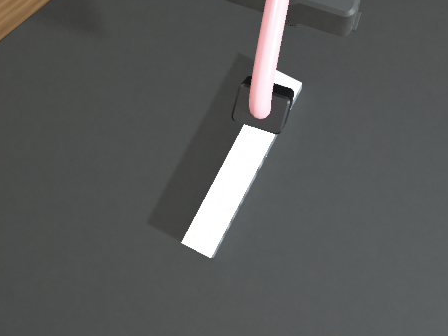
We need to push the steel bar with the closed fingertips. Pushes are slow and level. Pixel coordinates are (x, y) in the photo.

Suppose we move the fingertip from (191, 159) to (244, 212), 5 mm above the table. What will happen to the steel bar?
It slides, and turns counterclockwise by about 25° (seen from above).
